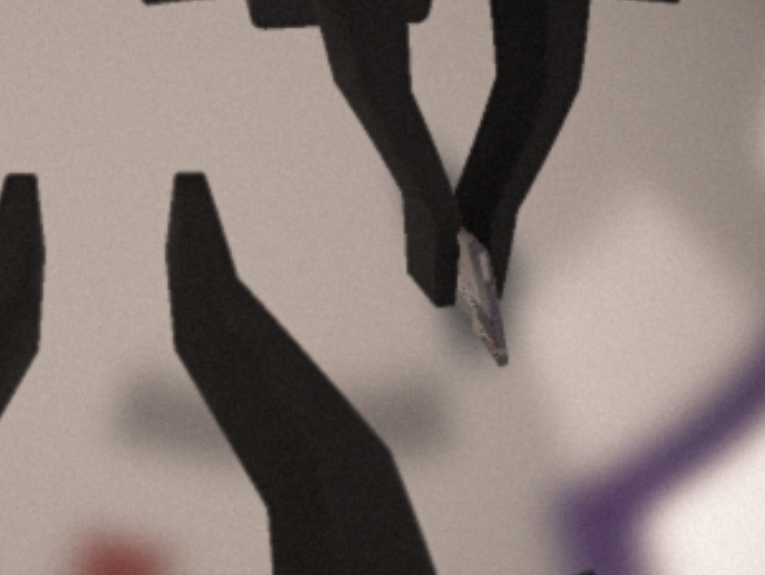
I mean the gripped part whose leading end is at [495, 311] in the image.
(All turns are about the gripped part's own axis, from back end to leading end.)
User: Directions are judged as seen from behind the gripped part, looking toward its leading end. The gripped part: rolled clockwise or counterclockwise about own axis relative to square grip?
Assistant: Clockwise

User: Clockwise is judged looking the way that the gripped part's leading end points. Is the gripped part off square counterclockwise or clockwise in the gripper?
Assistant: Clockwise
